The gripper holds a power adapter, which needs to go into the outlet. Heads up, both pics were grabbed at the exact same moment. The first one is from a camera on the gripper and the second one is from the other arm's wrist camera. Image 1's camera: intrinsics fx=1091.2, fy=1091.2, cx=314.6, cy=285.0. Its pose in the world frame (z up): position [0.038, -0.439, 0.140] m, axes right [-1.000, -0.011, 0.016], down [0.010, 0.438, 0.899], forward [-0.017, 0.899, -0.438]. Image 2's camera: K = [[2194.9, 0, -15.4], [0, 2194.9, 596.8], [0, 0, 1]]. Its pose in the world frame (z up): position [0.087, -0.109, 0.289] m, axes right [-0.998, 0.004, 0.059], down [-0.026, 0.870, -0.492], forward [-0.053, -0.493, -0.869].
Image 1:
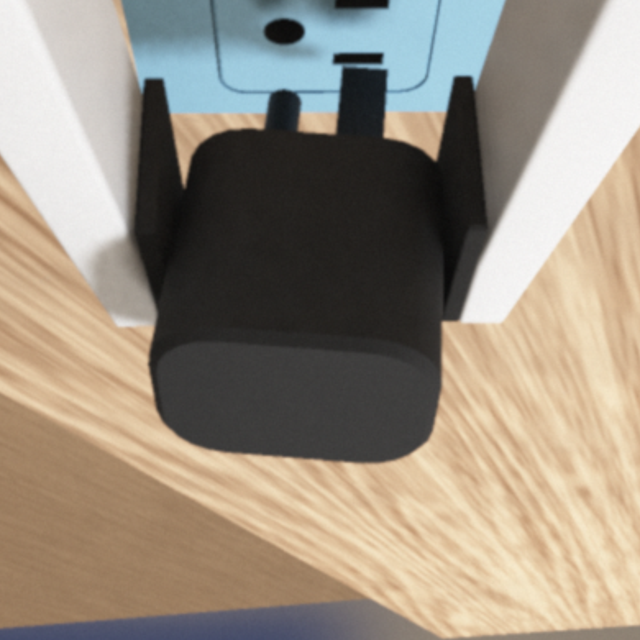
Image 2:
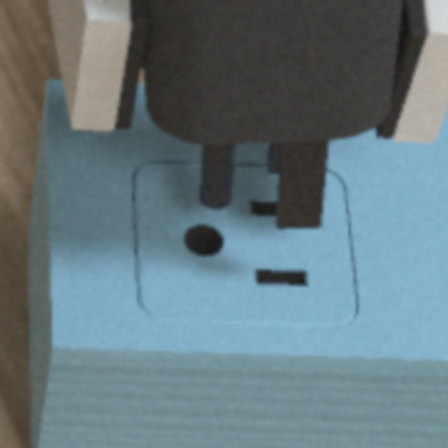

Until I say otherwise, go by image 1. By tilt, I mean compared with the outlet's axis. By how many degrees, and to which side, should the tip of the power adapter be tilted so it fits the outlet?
5° to the left

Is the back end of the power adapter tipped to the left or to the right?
left

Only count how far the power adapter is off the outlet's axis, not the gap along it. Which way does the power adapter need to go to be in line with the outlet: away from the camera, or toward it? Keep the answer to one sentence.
It needs to go toward the camera.

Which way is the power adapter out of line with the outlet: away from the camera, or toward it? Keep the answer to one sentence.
It is out of line away from the camera.

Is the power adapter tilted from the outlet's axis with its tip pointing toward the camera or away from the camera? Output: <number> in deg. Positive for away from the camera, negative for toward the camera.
+13

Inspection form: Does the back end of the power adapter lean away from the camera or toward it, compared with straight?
The back end leans 13° toward the camera.
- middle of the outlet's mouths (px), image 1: (324, 31)
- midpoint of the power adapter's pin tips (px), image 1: (326, 102)
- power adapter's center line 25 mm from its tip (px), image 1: (312, 234)
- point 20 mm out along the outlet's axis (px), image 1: (327, 147)
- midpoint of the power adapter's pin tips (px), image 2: (257, 200)
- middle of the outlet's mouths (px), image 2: (243, 241)
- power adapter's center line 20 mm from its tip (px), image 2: (265, 81)
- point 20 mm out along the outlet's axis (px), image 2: (267, 150)
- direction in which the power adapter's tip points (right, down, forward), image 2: [0.04, 0.67, 0.74]
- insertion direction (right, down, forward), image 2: [-0.06, 0.49, 0.87]
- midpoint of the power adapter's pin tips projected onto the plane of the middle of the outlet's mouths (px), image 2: (244, 250)
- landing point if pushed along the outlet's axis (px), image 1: (324, 38)
